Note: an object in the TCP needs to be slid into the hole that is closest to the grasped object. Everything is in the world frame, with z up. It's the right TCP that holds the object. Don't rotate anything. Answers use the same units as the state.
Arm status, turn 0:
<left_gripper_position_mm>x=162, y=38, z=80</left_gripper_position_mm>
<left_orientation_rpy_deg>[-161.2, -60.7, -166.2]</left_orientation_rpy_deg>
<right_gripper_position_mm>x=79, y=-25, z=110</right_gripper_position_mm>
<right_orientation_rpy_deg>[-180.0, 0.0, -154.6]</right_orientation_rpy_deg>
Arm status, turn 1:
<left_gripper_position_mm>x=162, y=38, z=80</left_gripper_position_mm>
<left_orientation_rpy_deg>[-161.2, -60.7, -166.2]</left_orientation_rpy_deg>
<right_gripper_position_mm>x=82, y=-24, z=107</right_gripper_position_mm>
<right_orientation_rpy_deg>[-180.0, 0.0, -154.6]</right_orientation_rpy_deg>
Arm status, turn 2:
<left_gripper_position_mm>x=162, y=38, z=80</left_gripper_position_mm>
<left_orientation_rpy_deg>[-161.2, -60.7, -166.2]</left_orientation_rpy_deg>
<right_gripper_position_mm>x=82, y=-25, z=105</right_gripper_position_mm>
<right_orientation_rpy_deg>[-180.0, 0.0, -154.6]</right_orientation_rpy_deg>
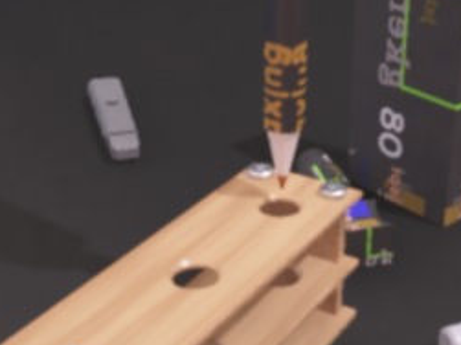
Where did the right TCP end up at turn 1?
x=82, y=-24, z=107
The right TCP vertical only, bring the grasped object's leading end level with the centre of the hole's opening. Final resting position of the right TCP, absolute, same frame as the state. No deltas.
x=82, y=-25, z=102
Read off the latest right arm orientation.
[-180.0, 0.0, -154.6]
